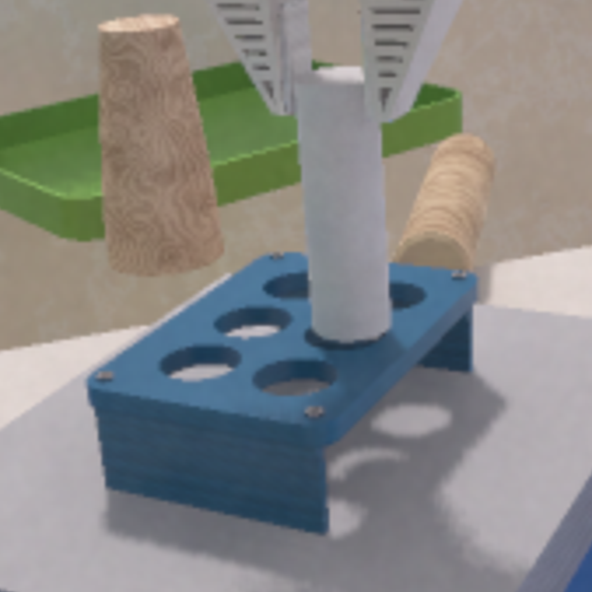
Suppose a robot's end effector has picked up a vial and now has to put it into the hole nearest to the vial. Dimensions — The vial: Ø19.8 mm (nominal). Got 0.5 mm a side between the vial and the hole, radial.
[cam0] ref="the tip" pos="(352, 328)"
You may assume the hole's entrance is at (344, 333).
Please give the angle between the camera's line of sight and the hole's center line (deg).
67 deg

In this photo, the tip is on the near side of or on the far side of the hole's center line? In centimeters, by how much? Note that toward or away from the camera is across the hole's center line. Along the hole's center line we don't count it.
Unclear from this view: somewhere between 0.3 cm to the near side and 0.7 cm to the far side. I'd look again from closer, or from another side.

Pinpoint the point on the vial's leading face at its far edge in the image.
(351, 315)

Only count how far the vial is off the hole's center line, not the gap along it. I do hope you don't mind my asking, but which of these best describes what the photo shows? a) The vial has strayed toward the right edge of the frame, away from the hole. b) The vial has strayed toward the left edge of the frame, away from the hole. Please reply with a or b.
a

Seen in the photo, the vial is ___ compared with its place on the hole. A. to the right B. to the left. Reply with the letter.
A

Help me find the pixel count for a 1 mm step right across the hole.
3.9

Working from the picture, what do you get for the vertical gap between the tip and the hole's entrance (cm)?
0.2 cm

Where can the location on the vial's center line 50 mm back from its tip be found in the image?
(339, 137)

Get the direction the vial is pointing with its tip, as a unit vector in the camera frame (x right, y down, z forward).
[0.08, 0.92, 0.38]

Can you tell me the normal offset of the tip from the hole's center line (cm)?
0.2 cm
